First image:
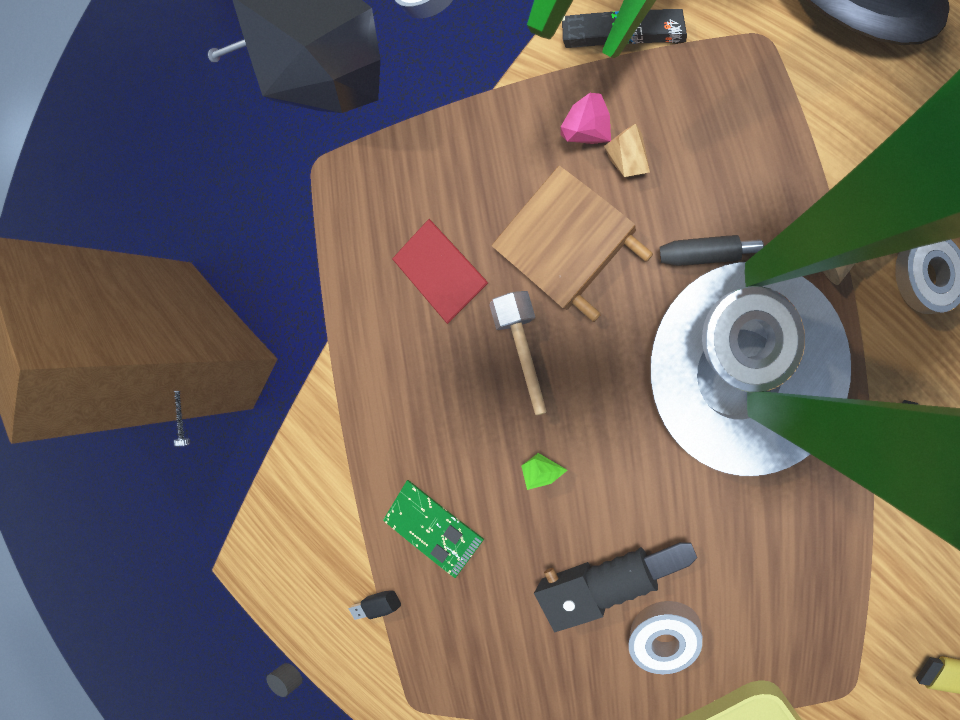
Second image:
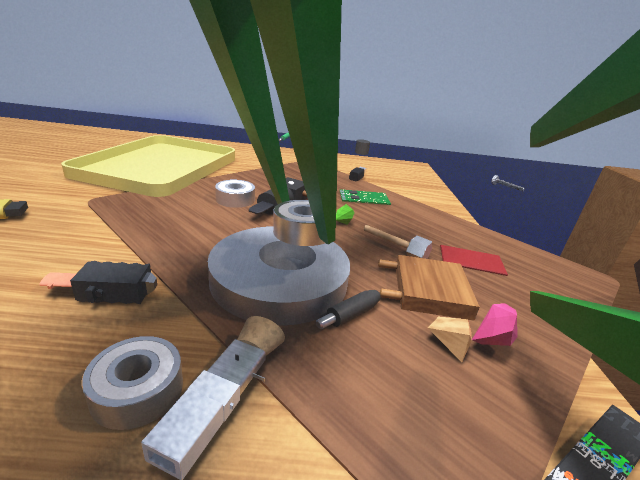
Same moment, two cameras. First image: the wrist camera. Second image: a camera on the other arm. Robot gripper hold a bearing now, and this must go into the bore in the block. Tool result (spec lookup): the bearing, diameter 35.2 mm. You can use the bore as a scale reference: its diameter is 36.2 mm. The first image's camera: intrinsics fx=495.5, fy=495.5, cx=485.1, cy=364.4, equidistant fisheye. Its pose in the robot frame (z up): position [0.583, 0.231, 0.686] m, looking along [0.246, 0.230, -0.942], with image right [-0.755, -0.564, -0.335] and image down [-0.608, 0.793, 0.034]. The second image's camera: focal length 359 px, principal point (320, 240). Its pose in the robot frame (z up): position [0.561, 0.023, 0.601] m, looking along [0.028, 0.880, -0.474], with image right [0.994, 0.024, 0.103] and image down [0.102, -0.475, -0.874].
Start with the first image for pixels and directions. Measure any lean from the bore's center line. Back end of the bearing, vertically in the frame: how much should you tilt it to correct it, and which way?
3°, up

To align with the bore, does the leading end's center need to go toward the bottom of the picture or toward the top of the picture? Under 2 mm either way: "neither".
down

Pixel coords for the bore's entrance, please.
(740, 374)

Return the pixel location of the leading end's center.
(749, 338)

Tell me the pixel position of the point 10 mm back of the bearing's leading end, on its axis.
(754, 339)

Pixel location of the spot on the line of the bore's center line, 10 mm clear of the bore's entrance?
(744, 376)

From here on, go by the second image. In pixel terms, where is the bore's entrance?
(287, 254)

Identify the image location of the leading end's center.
(303, 232)

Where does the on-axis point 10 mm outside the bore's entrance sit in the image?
(288, 240)

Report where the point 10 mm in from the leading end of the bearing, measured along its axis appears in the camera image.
(304, 216)

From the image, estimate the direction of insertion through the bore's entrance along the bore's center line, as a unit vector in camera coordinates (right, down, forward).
[-0.10, 0.87, 0.47]

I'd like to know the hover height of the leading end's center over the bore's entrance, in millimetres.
23 mm

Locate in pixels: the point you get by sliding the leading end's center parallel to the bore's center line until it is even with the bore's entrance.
(300, 265)

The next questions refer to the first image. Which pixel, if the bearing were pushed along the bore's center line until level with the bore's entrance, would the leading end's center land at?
(739, 339)

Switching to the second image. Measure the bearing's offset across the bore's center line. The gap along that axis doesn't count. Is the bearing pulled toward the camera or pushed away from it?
pulled

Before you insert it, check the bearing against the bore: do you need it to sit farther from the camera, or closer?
Farther
